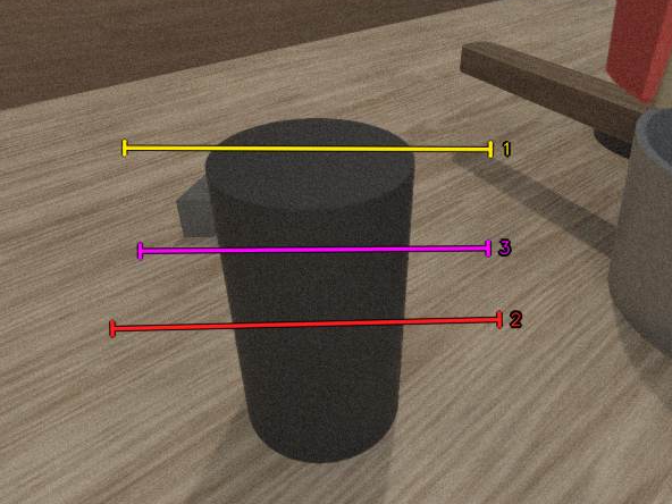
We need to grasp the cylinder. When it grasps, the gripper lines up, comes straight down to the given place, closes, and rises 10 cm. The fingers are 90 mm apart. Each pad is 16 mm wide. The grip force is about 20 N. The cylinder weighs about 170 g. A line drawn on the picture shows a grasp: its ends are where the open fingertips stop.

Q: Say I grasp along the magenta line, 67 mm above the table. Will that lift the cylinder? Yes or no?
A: Yes
